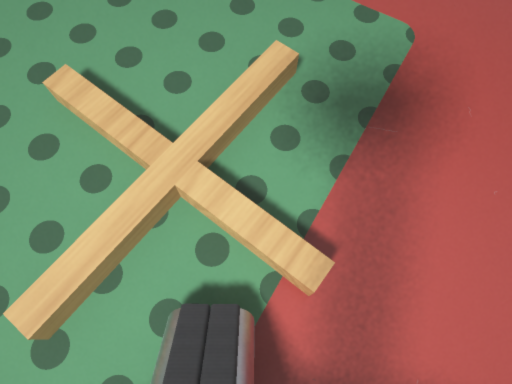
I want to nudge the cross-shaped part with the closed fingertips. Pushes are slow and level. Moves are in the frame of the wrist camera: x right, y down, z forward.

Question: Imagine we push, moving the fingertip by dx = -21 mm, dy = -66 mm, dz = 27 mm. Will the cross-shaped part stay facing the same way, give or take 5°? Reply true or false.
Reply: true
